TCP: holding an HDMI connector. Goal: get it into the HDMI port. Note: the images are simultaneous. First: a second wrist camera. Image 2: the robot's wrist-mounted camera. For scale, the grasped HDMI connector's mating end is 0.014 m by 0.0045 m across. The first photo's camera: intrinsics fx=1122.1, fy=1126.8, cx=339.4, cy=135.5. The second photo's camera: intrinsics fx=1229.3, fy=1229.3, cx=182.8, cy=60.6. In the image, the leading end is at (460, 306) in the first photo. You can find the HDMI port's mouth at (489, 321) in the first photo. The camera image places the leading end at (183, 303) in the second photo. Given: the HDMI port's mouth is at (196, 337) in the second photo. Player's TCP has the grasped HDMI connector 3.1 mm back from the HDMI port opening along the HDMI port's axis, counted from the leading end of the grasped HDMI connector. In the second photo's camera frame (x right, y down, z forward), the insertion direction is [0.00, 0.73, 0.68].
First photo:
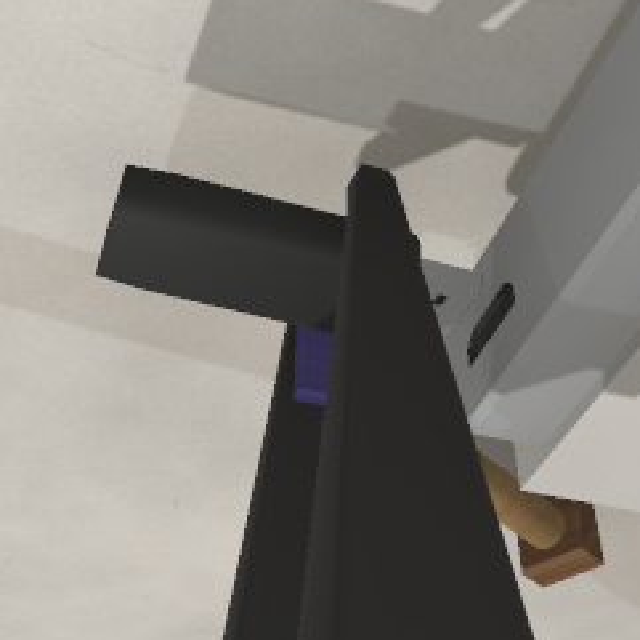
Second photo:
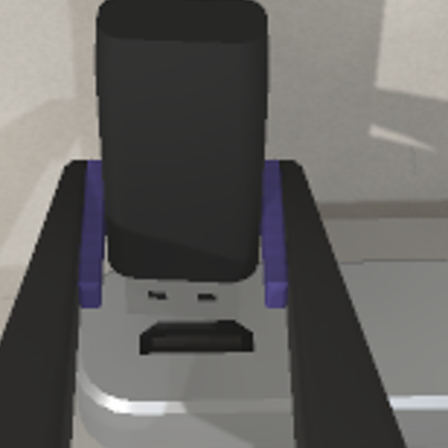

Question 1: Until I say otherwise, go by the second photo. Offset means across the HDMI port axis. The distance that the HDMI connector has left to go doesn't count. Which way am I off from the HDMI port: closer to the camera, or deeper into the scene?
Deeper into the scene.
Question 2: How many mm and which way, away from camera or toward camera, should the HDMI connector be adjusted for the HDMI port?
2.9 mm toward the camera.
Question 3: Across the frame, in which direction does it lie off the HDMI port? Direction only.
left
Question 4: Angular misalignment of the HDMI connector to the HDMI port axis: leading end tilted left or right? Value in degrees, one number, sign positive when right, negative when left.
0
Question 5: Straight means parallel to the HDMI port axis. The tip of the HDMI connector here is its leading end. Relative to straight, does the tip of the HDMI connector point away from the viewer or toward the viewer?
toward
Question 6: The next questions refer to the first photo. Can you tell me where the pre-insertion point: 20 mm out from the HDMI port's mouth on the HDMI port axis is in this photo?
(343, 288)
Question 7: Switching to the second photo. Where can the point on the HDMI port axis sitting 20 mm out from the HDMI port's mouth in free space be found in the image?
(198, 236)
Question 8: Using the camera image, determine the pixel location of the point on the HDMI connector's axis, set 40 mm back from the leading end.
(182, 66)
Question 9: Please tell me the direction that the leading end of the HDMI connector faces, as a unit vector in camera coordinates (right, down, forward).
[0.00, 0.75, 0.66]
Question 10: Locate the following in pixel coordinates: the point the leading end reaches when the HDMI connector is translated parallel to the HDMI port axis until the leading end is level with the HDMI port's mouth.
(183, 317)
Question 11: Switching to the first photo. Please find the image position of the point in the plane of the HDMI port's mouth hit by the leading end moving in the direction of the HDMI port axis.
(482, 311)
